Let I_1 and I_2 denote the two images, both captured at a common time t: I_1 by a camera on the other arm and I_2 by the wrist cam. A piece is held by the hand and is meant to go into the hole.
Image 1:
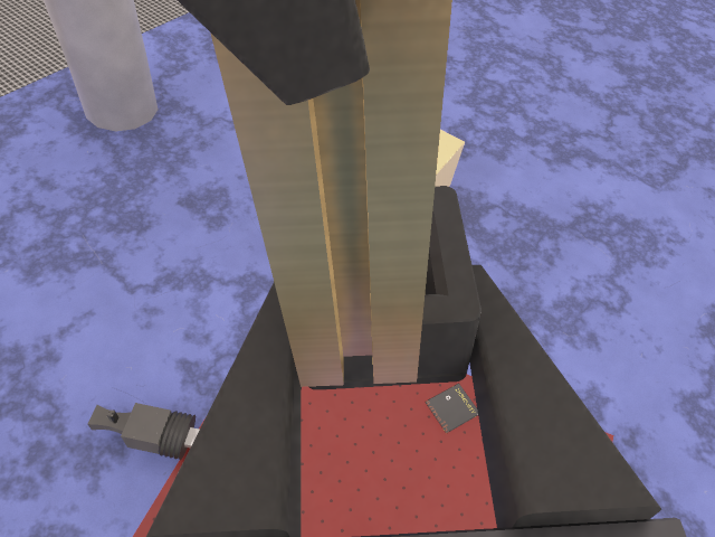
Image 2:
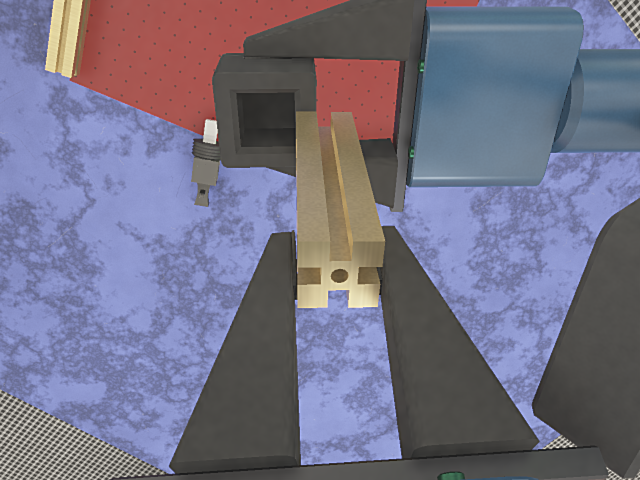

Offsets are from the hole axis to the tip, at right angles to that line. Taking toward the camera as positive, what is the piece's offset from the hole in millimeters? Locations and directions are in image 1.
20.6 mm
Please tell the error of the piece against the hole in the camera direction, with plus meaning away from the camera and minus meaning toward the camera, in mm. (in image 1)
-20.6 mm
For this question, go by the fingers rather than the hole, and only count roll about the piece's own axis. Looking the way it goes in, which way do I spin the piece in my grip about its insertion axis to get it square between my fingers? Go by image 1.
Counterclockwise
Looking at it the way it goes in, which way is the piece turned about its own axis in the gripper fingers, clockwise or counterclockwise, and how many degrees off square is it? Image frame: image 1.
4° clockwise
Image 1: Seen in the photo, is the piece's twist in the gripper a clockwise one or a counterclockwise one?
It's a clockwise twist.
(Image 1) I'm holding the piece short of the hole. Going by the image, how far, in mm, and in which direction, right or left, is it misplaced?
5.1 mm, left
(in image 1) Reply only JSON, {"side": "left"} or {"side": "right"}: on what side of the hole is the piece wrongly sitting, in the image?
{"side": "left"}
